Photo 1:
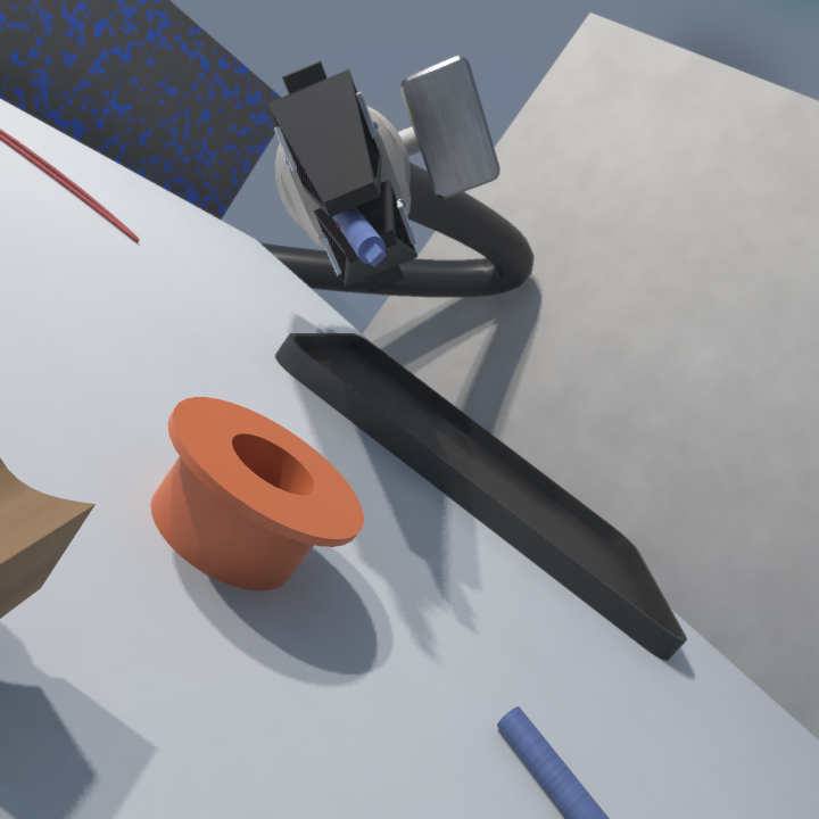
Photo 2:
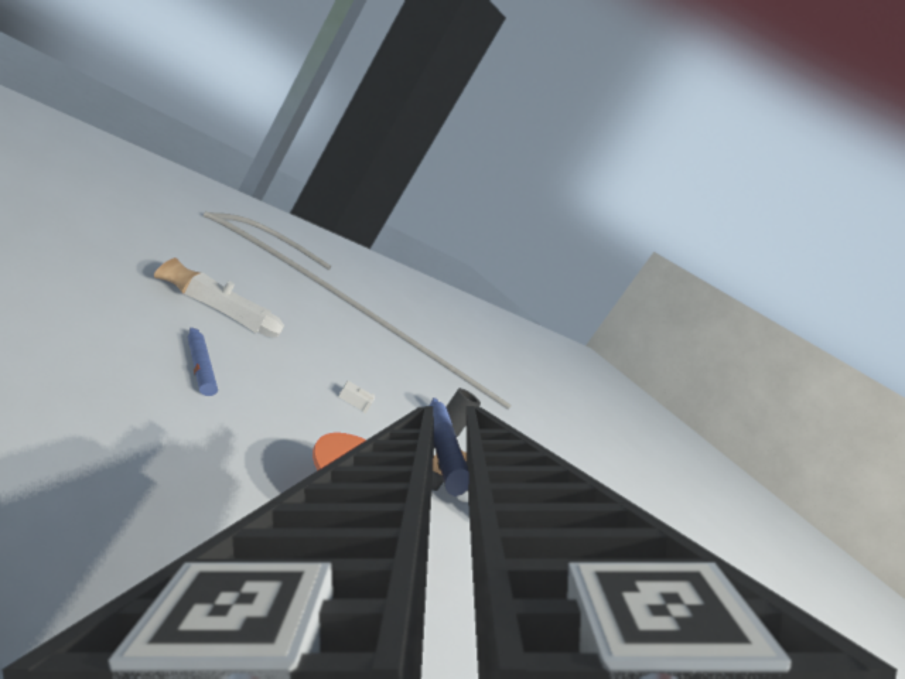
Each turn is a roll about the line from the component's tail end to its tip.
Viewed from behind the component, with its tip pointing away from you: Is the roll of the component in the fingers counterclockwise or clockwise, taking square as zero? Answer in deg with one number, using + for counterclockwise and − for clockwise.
-23
